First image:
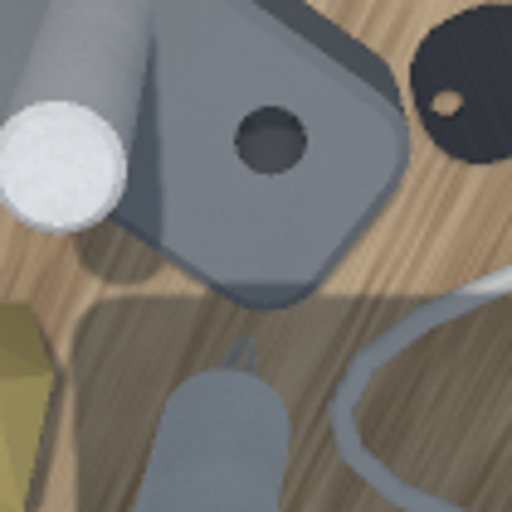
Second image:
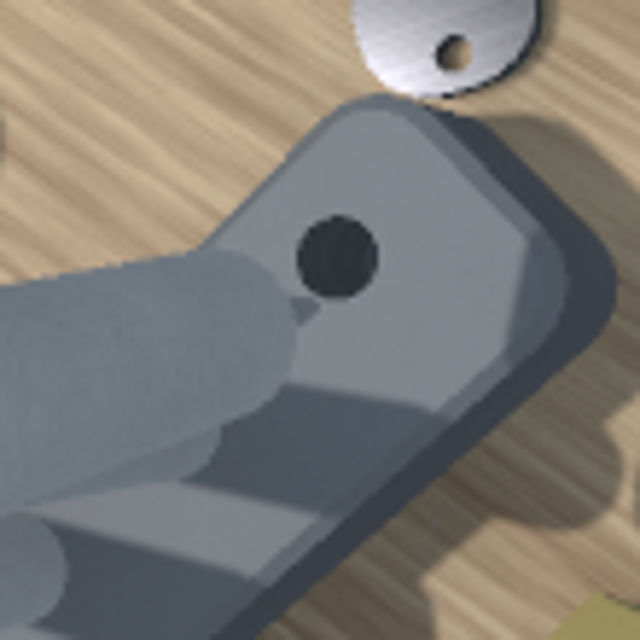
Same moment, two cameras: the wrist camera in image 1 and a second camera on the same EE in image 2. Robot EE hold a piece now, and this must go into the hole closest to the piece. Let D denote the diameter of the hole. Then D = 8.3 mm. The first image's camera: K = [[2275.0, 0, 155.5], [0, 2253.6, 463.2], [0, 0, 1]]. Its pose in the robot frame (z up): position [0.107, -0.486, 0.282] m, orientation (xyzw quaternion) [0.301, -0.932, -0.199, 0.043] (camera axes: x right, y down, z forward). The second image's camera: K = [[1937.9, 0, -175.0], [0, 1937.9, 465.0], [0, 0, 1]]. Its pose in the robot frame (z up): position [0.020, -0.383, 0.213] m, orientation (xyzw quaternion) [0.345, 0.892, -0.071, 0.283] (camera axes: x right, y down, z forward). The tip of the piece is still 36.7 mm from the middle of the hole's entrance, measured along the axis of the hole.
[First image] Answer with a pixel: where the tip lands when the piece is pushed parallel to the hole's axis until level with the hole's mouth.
(246, 232)
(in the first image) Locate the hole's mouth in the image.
(270, 140)
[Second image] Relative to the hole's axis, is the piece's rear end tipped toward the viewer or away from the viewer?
Toward
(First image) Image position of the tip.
(245, 339)
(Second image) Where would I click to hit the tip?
(310, 306)
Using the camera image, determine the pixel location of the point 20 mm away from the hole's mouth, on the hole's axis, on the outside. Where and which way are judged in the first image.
(272, 189)
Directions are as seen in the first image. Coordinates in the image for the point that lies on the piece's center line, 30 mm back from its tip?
(217, 464)
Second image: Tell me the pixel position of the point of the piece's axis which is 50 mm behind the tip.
(40, 384)
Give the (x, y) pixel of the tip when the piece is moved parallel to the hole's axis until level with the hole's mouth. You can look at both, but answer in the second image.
(443, 306)
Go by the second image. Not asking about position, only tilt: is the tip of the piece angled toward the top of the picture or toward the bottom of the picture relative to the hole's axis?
Up
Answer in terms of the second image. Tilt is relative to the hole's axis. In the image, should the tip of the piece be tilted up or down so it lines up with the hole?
down
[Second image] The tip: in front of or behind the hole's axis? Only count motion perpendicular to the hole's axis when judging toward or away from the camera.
In front
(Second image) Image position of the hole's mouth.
(336, 258)
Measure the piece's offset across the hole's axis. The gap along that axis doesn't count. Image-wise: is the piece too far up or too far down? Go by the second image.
Too far down
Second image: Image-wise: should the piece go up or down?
Up
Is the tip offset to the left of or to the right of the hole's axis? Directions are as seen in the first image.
Left
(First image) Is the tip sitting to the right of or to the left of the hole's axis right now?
Left
